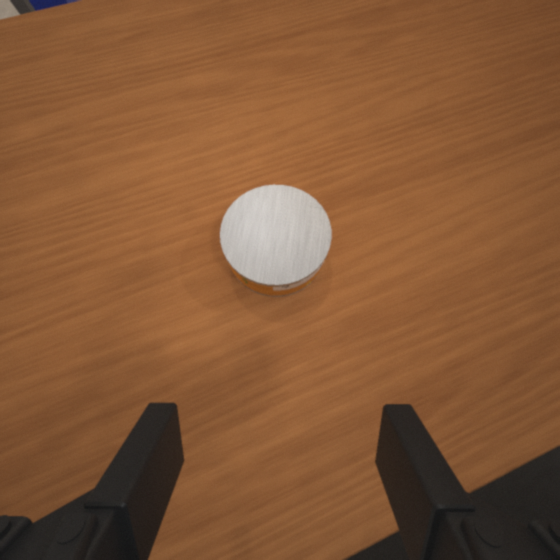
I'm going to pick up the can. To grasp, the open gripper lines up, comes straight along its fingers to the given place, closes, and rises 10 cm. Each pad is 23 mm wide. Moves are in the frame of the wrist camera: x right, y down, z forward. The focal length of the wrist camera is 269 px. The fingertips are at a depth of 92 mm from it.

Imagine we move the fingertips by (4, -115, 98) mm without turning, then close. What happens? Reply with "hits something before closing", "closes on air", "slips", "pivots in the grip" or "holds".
closes on air

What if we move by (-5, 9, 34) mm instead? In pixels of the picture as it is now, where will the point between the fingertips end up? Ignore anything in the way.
(268, 411)

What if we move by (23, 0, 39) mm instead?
(327, 387)

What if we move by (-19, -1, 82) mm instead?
(249, 359)

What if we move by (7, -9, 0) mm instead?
(300, 408)

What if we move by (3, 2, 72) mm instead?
(284, 368)

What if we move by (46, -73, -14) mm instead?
(437, 208)
